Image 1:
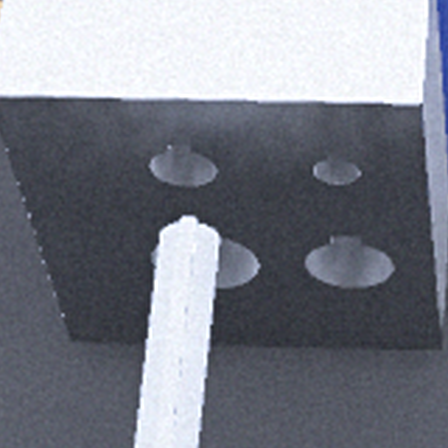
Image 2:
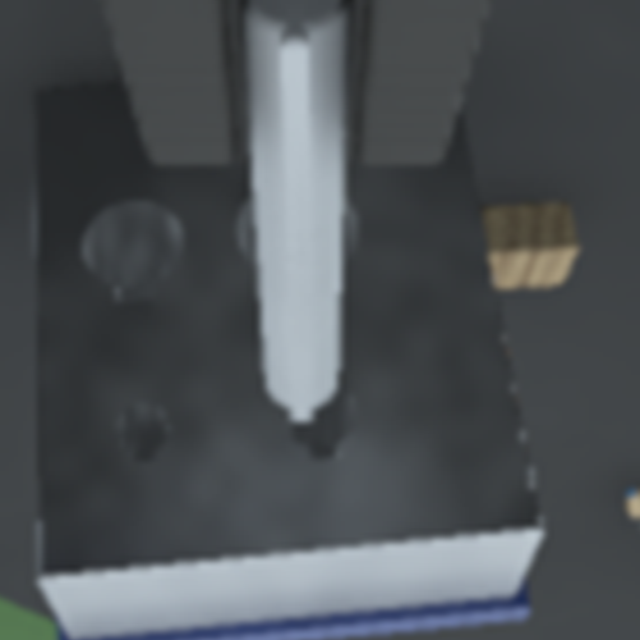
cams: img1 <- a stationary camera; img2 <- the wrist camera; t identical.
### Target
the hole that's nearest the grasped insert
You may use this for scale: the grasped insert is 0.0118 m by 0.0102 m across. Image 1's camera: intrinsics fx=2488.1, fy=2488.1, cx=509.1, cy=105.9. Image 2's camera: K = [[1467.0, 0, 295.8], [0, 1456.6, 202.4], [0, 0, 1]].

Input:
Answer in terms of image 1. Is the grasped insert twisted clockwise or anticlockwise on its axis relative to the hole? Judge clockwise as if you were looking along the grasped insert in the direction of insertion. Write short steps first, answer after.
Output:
Across its leading end, its midline runs from (164, 232) to (216, 236)
Matched to the hole, that would run from (164, 233) to (216, 234)
So it's rolled about 6° clockwise
=> Clockwise
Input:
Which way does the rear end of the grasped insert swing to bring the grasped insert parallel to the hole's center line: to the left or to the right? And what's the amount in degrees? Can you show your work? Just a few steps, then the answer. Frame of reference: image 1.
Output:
Leading end at (190, 234)
30 mm back along its center line: (172, 394)
If it were straight, that would be at (170, 391)
The difference has a component of 2.0 px to the right
At about 6.12 px/mm, that's 2.0 / 6.12 = 0.3 mm
Its rear end leans asin(0.3 / 30) = 1° that way, so its leading end points to the left
=> 1° left
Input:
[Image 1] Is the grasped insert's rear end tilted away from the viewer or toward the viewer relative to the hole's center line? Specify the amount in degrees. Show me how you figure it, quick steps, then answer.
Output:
If it were straight, the grasped insert would be seen about 60° from end-on
It's seen about 62° from end-on
Its rear end leans 62 - 60 = 2° away from the viewer, so its leading end points toward the viewer
=> 2° away
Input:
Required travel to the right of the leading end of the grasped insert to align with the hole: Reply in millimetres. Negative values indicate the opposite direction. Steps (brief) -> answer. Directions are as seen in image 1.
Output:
Leading end at (190, 234), hole at (183, 168)
Gap along the axis ≈ 13.2 mm
Pushed straight in, it lands at (198, 169)
Its miss has a component of 14.9 px to the right
Scale that way ≈ 5.79 px/mm
Offset = 14.9 / 5.79 = 2.6 mm
=> -2.6
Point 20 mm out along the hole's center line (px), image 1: (170, 268)
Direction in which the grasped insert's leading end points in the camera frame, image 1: [0.03, -0.85, 0.52]
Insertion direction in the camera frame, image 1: [0.04, -0.83, 0.56]
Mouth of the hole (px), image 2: (318, 412)
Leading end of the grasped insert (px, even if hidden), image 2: (301, 379)
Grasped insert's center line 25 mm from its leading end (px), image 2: (300, 295)
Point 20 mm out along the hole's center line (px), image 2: (320, 358)
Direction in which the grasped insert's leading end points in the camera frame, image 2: [0.01, 0.54, 0.84]
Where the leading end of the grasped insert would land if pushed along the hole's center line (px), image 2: (301, 414)
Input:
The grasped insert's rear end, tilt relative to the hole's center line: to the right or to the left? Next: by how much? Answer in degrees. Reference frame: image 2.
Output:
0°
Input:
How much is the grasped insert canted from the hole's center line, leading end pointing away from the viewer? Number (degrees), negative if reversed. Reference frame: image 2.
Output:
-2
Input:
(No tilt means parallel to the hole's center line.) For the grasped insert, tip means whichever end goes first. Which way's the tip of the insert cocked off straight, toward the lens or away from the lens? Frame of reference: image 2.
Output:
Toward
